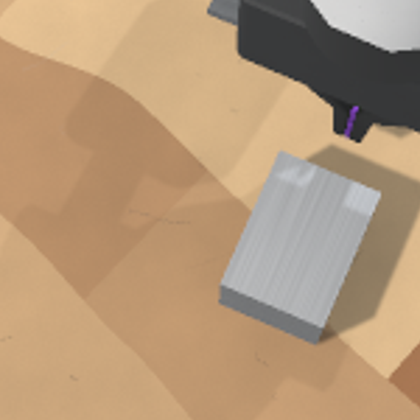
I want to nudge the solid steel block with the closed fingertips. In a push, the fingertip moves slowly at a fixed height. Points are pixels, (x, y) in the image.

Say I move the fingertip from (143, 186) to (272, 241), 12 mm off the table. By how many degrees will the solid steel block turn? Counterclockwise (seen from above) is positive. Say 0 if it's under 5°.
0
